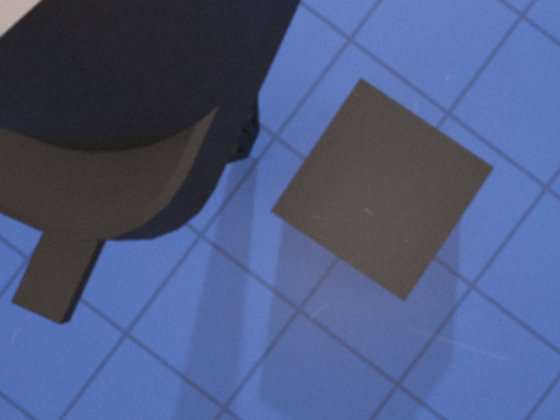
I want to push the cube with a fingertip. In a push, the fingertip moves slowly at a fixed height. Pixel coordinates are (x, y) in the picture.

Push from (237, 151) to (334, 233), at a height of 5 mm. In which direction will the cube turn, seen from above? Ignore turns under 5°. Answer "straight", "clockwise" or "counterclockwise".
counterclockwise
